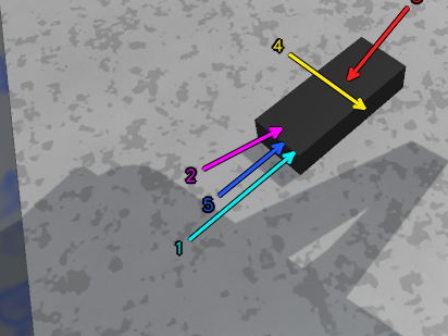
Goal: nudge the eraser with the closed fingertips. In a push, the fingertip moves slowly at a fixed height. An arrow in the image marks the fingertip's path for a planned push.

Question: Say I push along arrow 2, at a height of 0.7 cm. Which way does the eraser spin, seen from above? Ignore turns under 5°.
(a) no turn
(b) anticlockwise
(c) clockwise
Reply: a
